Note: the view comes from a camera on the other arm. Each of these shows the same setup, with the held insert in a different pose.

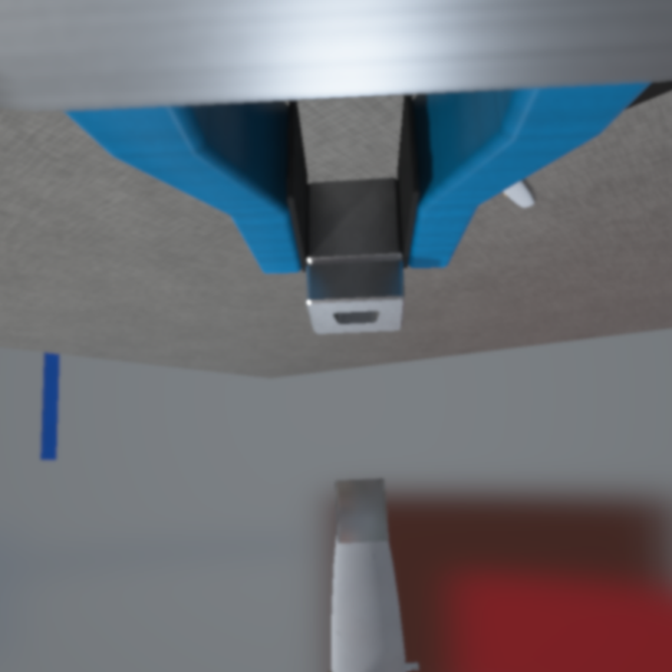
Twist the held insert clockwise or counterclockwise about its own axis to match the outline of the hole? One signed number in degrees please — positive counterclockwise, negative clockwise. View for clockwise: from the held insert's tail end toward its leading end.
6
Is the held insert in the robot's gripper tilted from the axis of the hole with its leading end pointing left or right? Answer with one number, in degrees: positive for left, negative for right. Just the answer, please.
2
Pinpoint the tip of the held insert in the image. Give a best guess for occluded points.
[358, 479]
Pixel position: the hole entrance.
[356, 317]
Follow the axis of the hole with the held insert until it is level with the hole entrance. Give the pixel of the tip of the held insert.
[354, 307]

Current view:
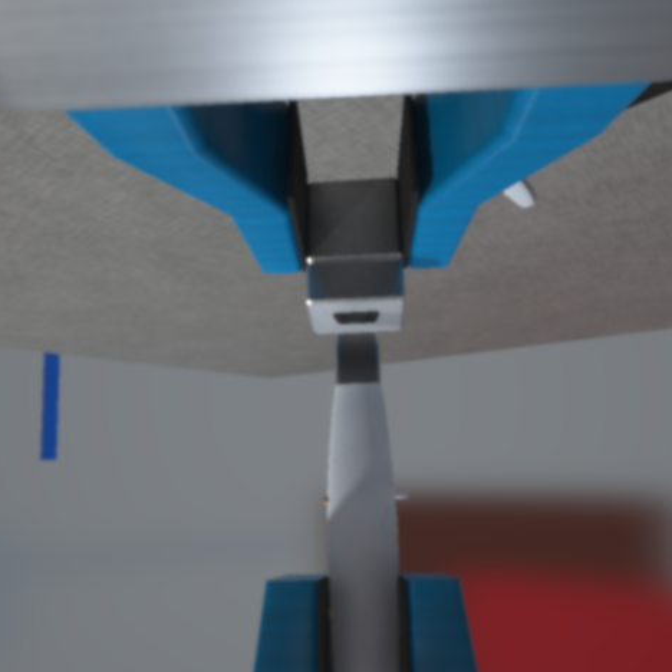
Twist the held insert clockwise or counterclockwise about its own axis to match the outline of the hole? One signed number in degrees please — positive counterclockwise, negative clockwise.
0
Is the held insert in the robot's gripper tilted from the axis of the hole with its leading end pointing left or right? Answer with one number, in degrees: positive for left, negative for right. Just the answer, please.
0
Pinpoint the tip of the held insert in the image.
[357, 337]
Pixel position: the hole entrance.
[356, 317]
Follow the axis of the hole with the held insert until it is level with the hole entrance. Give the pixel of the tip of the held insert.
[356, 317]

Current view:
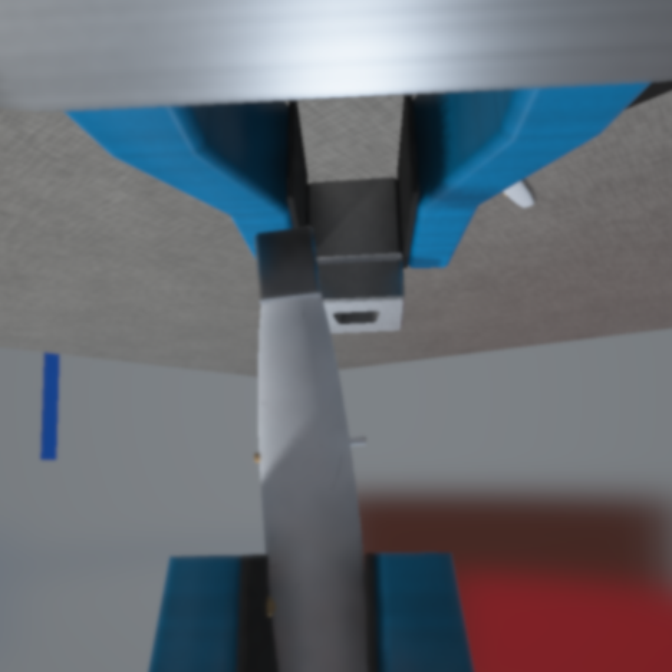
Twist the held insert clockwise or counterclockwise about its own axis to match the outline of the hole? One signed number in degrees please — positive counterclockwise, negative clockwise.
0
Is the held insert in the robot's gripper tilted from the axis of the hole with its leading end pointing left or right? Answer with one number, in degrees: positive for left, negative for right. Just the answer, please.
5
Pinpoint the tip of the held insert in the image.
[285, 238]
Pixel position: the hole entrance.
[356, 317]
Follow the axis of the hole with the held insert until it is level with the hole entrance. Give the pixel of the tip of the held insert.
[286, 234]

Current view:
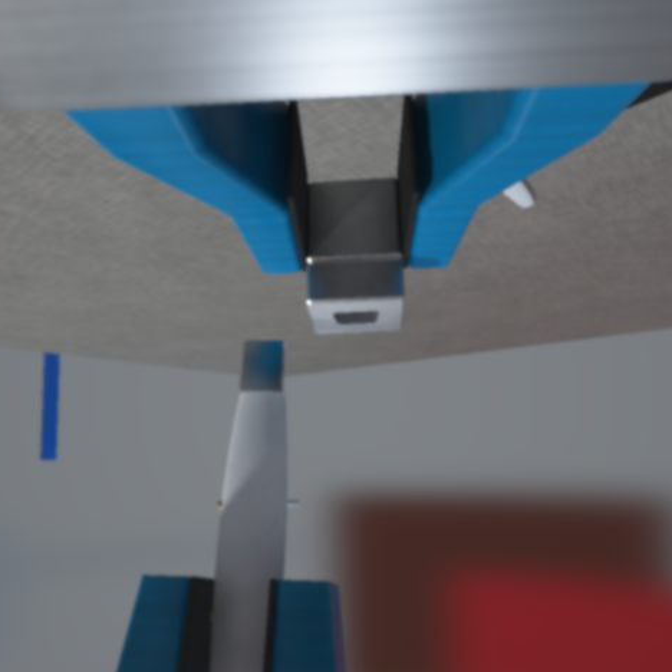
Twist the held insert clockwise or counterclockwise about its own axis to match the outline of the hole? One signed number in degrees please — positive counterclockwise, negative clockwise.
0
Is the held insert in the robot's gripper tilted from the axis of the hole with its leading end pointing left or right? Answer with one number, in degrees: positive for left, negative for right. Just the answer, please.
-3
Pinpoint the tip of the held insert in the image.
[266, 345]
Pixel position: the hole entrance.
[356, 317]
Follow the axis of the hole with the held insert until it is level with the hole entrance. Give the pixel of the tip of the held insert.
[266, 323]

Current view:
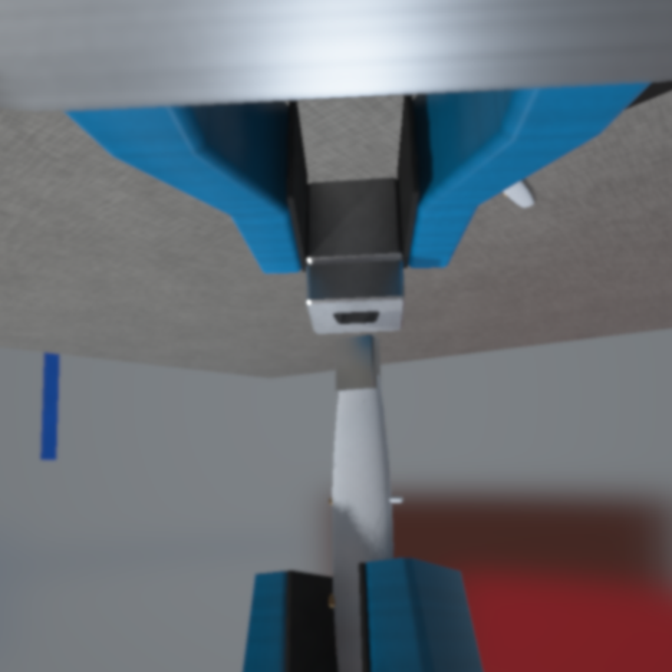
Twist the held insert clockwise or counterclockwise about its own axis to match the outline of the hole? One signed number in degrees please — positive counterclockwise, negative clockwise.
-24
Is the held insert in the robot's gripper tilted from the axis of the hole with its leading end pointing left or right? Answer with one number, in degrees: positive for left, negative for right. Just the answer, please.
-1
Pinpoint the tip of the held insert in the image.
[358, 339]
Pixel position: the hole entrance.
[356, 317]
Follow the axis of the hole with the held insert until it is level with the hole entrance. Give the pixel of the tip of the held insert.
[358, 317]

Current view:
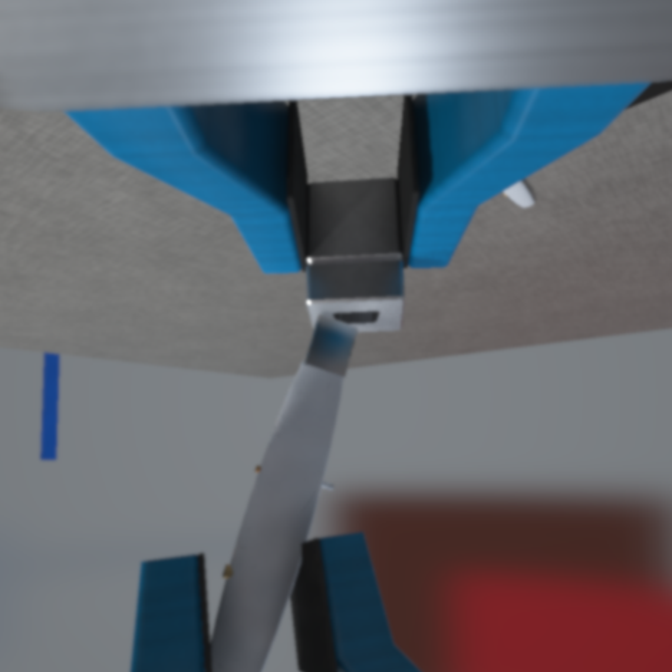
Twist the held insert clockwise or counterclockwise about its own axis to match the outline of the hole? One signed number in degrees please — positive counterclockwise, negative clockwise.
19
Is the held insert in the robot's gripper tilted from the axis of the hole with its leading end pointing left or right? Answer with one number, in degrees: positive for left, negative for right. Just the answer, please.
-16
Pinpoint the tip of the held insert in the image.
[336, 324]
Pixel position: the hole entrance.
[356, 317]
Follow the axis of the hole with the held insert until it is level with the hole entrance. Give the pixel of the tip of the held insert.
[336, 318]

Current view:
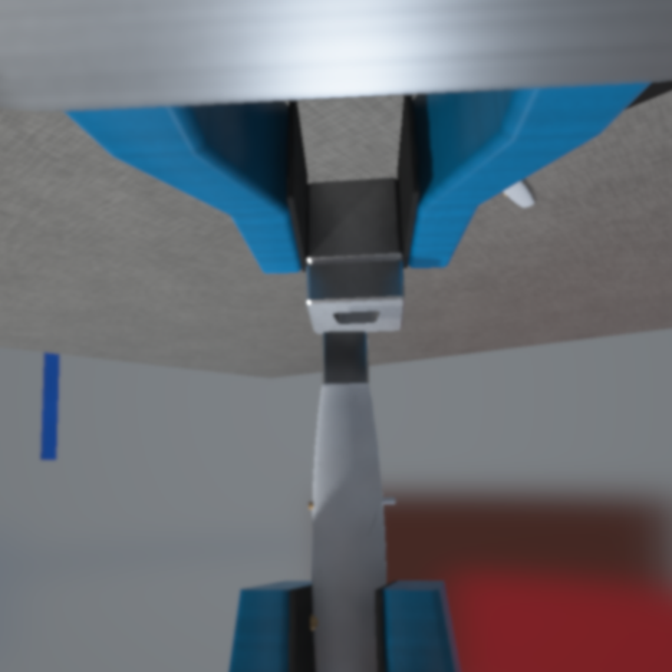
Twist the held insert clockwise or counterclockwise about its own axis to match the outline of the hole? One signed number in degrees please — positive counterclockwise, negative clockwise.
4
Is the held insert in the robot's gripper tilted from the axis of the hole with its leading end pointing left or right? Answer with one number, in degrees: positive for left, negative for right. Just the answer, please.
0
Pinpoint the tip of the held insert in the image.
[344, 336]
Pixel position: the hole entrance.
[356, 317]
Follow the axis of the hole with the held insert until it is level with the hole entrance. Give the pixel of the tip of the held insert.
[344, 310]
